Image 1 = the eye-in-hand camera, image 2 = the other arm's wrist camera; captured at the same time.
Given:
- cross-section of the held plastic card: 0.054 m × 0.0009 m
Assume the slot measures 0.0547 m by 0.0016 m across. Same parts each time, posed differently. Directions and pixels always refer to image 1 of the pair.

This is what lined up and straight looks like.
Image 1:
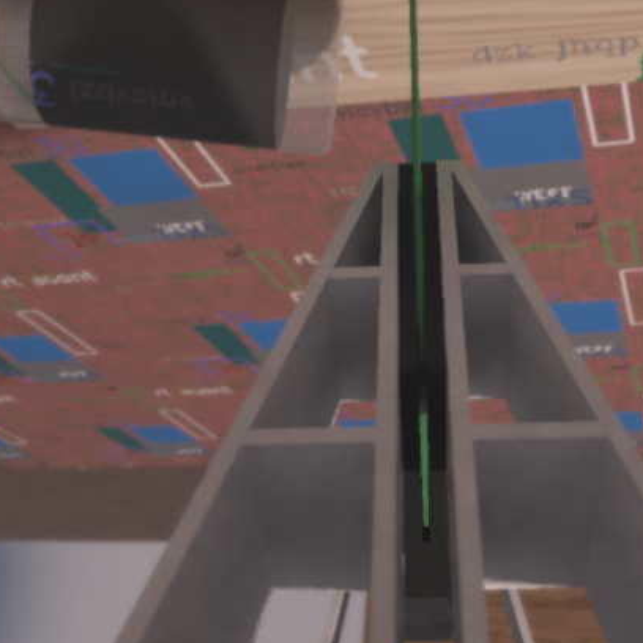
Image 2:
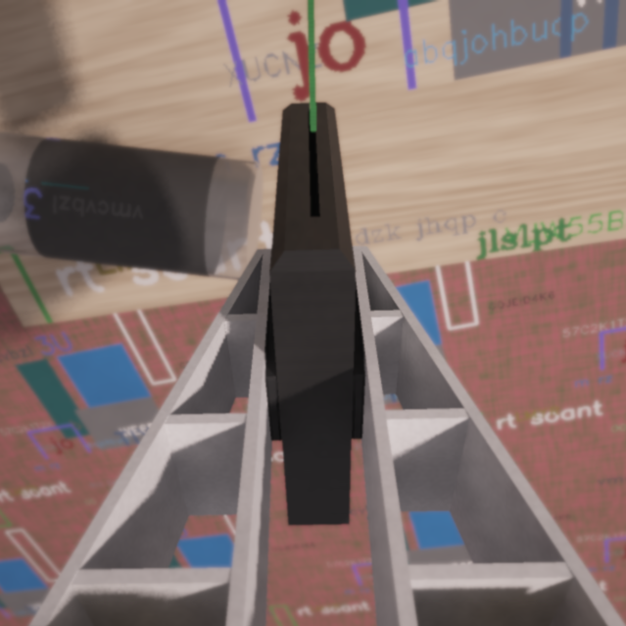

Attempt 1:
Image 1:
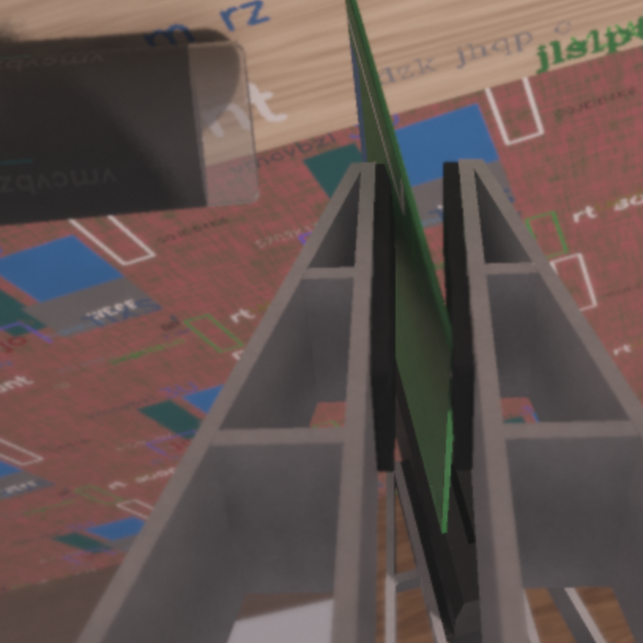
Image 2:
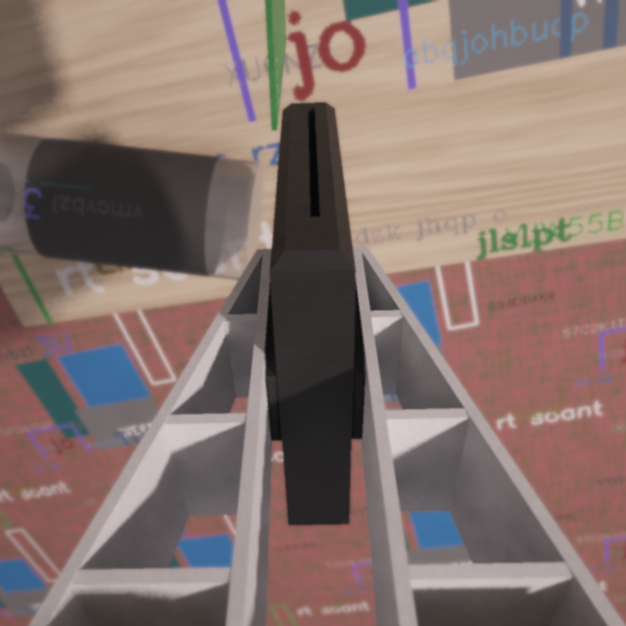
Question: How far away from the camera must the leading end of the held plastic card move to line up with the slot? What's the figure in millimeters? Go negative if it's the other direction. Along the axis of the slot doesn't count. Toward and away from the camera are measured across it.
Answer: 1.2
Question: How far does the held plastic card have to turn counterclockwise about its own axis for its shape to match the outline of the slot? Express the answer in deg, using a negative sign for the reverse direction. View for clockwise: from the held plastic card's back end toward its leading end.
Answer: 0
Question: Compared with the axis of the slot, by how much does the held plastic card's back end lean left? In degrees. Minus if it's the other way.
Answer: -1
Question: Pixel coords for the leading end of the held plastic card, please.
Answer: (408, 398)
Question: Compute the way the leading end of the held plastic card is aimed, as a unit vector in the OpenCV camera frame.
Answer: [0.03, 0.42, 0.91]

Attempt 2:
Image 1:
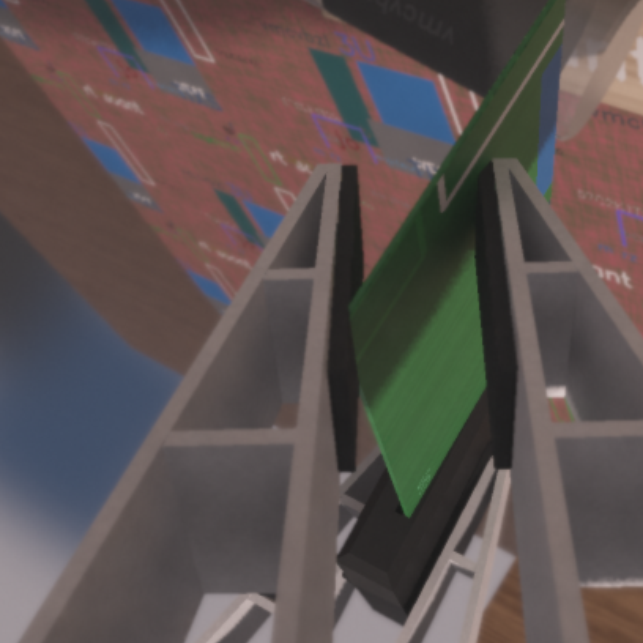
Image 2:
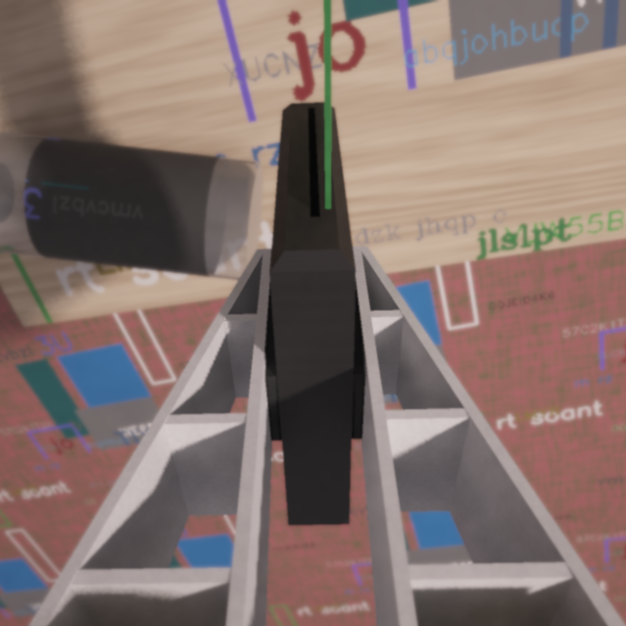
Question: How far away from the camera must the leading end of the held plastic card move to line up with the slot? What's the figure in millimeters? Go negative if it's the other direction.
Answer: 1.9
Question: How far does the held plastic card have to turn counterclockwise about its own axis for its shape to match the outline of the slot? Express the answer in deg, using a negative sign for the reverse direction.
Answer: 2
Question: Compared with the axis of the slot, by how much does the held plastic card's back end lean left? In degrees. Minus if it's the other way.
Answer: 0
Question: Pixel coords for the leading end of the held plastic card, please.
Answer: (478, 396)
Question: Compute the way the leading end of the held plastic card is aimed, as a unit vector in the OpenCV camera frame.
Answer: [0.10, 0.42, 0.90]

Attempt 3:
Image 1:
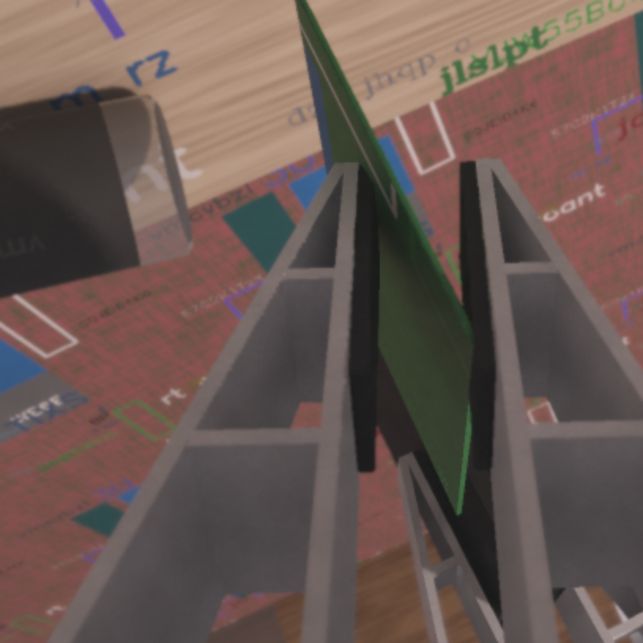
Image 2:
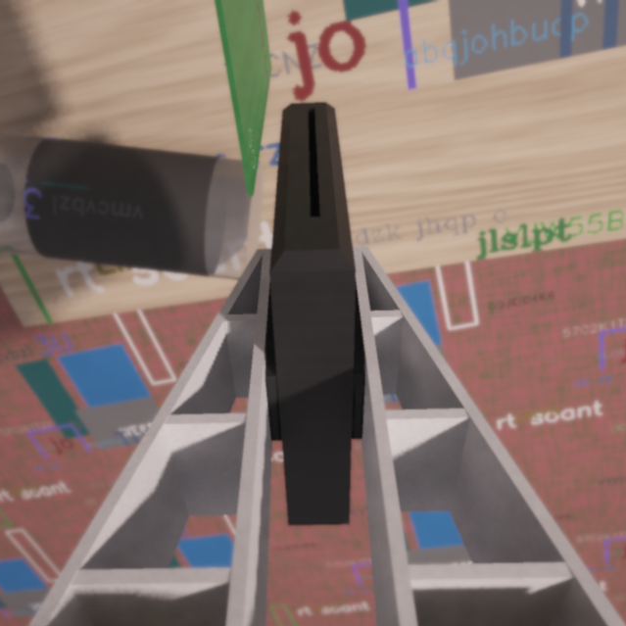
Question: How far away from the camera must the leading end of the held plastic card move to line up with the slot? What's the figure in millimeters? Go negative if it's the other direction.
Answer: 2.3
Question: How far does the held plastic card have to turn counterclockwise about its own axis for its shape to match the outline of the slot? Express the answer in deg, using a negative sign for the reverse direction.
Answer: 2
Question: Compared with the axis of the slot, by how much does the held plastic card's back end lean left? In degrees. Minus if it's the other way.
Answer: 1
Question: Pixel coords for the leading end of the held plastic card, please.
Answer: (400, 388)
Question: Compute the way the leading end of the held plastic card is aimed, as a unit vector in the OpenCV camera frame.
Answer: [0.03, 0.39, 0.92]
